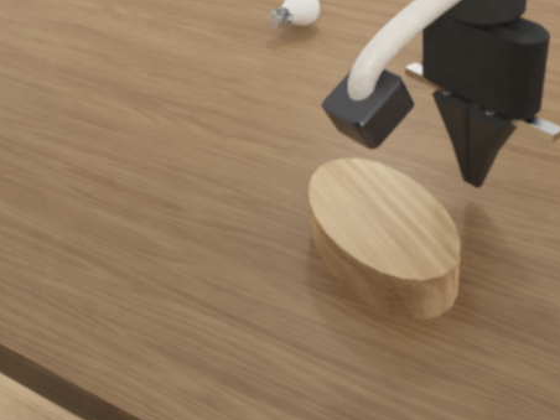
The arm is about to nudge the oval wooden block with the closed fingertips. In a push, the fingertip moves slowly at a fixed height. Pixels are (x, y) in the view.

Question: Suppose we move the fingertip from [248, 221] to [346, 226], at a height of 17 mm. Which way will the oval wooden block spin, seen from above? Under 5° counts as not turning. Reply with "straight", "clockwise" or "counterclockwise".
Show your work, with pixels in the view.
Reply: In the view, it goes mostly right.
The center of mass is at [380, 231].
The push's line passes through the center of mass.
Pushing right, through the center of mass, slides it with almost no turn.
Answer: straight
